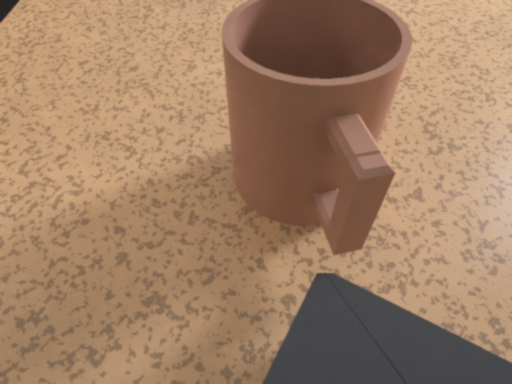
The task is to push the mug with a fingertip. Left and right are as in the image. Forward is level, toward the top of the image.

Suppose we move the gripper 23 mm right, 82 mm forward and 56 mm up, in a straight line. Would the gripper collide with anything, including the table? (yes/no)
yes

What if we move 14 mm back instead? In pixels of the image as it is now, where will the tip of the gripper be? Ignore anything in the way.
(328, 331)

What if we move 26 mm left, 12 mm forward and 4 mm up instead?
(256, 259)

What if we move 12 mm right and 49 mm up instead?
(391, 222)

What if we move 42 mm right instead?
(433, 293)

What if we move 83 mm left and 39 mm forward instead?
(129, 211)

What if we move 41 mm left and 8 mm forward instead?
(217, 274)
